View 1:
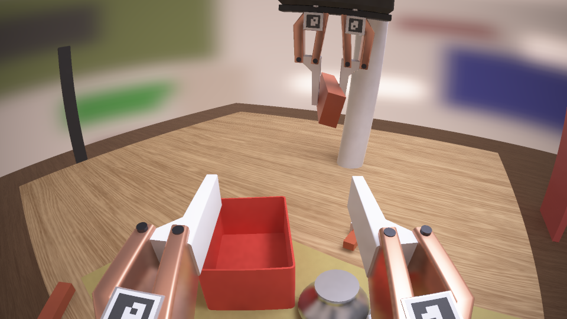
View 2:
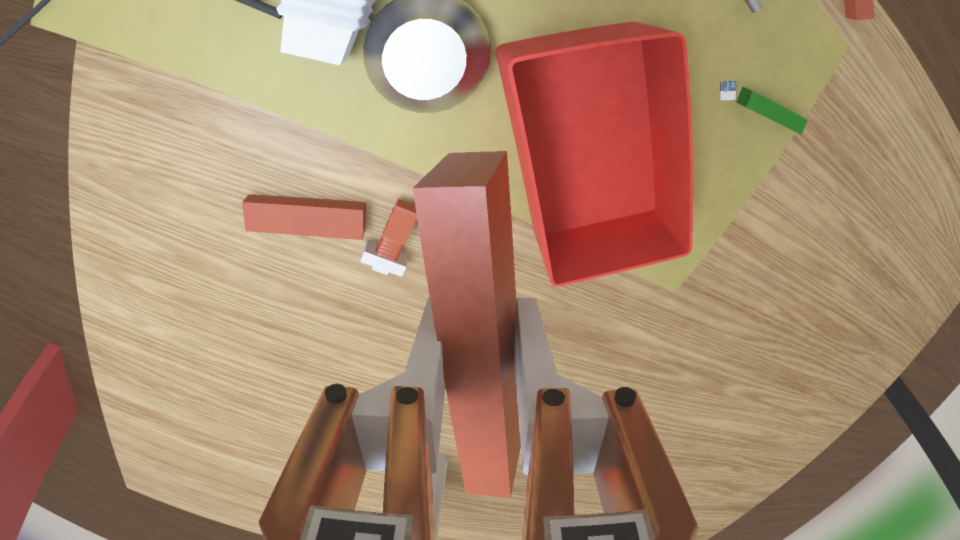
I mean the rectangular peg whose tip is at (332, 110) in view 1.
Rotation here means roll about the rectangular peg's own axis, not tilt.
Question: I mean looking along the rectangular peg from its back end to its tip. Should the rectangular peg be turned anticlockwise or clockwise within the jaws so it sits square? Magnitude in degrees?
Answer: Clockwise, 11°
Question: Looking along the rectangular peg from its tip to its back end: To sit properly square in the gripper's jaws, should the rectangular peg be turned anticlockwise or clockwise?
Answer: Anticlockwise
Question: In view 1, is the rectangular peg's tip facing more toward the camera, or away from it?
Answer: Toward
